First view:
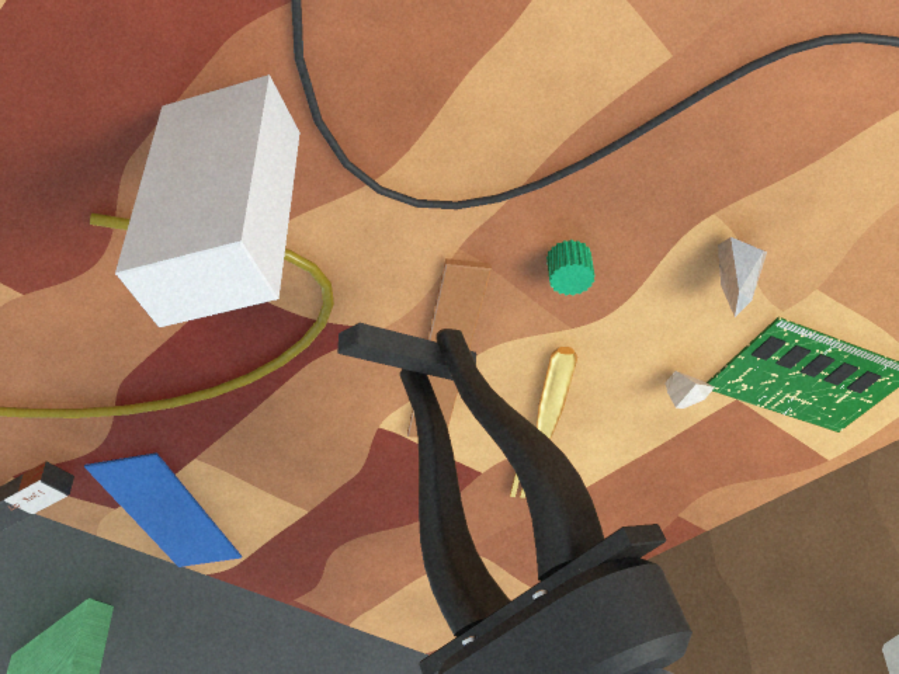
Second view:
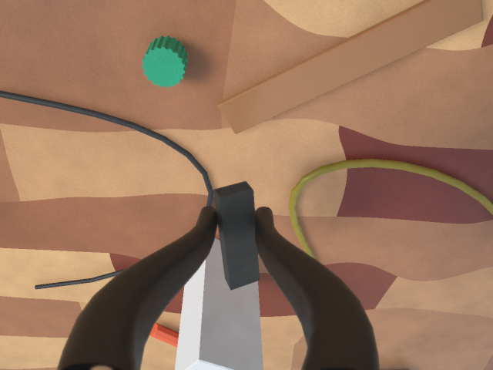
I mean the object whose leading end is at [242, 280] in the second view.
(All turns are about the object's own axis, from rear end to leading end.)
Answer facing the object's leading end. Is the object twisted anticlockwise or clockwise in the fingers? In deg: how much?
23 degrees clockwise

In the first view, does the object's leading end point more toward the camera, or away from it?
Toward

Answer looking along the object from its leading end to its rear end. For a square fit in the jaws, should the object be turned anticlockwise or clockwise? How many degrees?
23 degrees anticlockwise

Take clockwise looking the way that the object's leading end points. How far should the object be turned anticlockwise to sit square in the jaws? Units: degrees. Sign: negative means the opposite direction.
-23
